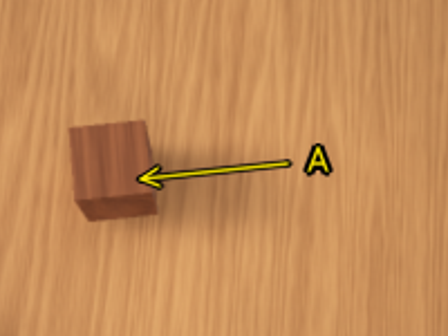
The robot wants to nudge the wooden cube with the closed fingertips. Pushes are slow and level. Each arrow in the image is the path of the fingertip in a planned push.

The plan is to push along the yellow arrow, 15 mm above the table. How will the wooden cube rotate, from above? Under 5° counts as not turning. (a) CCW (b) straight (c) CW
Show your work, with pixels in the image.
The push goes from (288, 163) to (141, 178).
In the image, it goes mostly left.
The center of mass is at (115, 173). Projected to the push's height, it's at (113, 167).
The push's line passes below the center of mass.
Pushing left, below the center of mass, turns it clockwise.
Answer: c
